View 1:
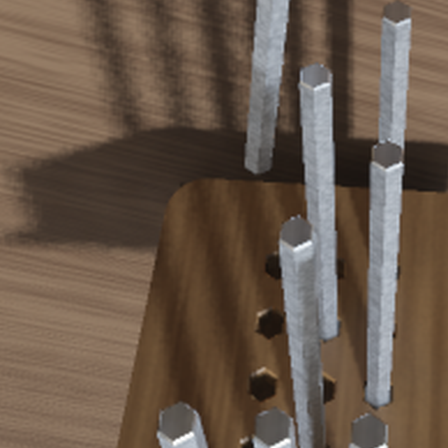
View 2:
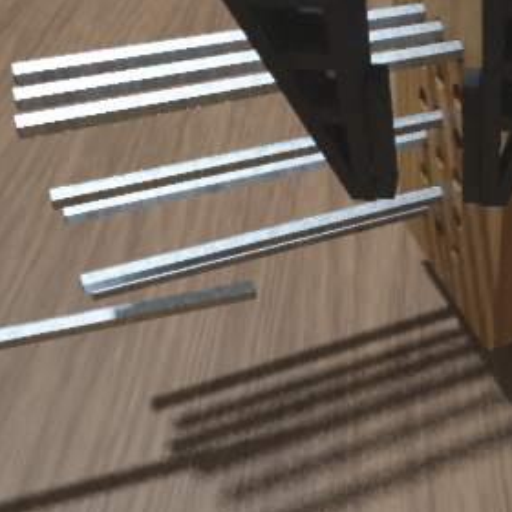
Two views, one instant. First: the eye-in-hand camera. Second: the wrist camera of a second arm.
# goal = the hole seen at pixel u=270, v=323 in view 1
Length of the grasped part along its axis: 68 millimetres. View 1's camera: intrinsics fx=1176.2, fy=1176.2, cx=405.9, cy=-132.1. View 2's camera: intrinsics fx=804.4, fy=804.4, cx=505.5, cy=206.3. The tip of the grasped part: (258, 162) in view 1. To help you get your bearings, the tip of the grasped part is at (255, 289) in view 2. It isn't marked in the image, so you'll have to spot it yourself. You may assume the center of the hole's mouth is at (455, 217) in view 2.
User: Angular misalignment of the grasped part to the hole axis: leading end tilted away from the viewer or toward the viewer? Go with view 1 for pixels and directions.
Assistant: Away
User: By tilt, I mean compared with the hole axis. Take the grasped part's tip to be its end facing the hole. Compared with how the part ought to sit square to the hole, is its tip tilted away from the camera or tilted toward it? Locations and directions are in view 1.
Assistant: Away from the camera
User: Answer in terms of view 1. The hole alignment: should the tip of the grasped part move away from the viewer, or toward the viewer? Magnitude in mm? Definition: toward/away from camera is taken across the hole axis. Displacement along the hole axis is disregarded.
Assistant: Toward, 4 mm
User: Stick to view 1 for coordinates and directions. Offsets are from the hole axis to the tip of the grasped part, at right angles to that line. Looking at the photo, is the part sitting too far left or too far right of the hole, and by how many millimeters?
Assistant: Too far right, 1 mm
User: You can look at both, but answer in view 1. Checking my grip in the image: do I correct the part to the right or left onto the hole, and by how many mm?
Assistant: Left, 1 mm
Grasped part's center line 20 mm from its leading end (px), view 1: (266, 71)
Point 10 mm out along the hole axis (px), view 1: (266, 292)
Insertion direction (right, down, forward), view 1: [-0.03, 0.69, 0.73]
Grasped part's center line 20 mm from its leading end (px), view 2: (129, 313)
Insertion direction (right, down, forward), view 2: [0.89, -0.24, 0.39]
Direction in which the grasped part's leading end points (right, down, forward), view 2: [0.93, -0.17, 0.32]
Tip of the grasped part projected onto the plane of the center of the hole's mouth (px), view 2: (455, 234)
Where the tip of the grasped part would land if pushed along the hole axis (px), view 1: (274, 294)
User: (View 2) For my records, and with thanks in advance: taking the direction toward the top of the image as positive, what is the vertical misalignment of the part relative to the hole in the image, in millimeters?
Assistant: -3 mm
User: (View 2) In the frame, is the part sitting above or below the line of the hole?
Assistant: Below
